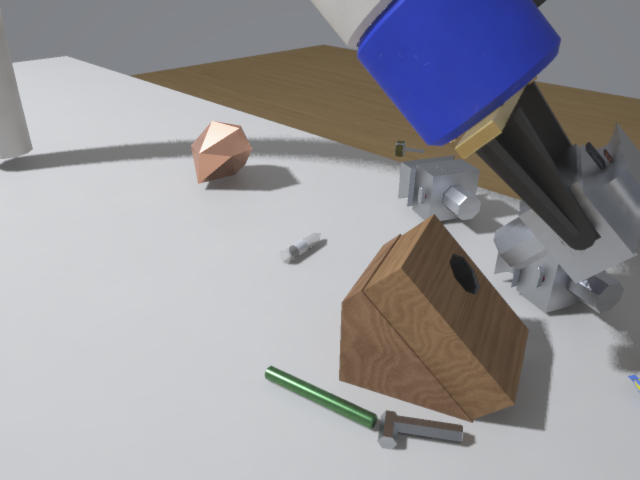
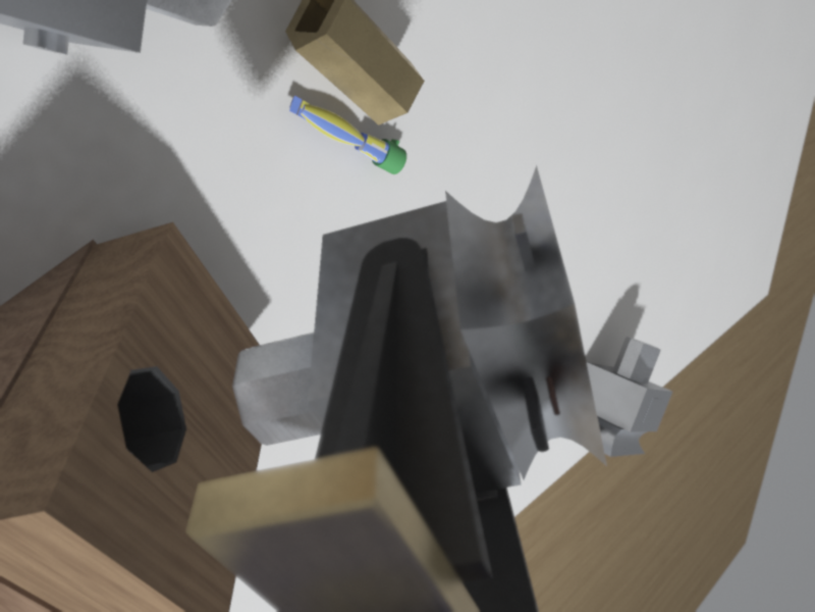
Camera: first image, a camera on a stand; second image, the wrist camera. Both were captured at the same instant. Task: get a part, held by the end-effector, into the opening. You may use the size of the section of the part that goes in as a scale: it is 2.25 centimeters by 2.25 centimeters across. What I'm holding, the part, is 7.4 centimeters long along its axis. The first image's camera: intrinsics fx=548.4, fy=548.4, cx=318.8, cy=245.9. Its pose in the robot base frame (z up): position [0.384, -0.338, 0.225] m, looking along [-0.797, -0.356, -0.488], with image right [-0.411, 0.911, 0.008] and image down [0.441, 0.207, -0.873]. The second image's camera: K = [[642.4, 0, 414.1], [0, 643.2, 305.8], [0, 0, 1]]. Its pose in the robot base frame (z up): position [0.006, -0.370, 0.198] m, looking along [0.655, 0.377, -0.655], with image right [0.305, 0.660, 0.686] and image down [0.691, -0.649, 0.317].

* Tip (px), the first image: (506, 250)
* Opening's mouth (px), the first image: (464, 273)
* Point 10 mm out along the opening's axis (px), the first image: (479, 265)
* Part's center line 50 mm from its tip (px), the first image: (594, 201)
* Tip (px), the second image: (258, 395)
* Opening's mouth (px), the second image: (154, 417)
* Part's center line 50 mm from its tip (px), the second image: (463, 349)
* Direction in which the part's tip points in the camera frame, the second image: [-0.95, 0.23, 0.20]
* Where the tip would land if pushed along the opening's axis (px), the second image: (154, 418)
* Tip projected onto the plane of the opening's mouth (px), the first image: (464, 273)
